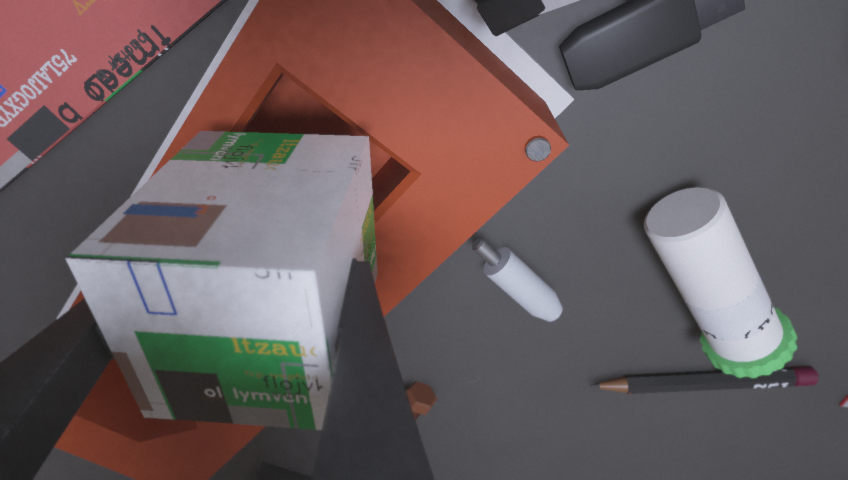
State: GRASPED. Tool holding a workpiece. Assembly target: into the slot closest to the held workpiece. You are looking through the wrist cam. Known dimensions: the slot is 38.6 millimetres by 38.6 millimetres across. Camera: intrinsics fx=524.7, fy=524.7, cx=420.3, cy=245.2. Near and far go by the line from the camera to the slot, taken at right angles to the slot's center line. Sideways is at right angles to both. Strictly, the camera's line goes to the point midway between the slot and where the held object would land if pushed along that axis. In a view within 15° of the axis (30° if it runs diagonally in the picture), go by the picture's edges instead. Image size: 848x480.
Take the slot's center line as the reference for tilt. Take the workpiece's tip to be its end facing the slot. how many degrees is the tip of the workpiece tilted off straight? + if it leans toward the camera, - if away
+3°
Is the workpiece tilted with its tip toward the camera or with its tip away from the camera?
It's tilted 3° with its tip toward the camera.
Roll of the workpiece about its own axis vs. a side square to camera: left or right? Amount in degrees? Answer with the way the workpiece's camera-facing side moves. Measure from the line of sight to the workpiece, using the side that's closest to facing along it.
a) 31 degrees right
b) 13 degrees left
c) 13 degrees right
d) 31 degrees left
d
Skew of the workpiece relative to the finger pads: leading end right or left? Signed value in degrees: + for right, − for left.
+4
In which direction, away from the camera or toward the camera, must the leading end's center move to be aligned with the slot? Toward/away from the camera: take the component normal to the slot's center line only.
toward
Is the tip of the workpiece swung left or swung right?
It's swung right.
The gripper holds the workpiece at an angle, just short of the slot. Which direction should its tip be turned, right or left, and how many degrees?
Left, 3 degrees
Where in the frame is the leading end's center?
[296, 206]
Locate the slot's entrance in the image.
[304, 182]
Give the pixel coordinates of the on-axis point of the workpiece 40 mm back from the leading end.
[234, 321]
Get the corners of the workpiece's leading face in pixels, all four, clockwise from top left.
[201, 130], [369, 135], [377, 272], [236, 264]
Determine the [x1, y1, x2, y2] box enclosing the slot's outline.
[201, 75, 410, 267]
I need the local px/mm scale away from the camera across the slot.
3.4
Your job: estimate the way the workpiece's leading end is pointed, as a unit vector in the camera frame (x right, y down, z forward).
[0.08, -0.58, 0.81]
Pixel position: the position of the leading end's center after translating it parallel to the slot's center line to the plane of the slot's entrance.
[304, 186]
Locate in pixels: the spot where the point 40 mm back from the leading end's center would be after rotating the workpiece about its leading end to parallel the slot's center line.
[249, 318]
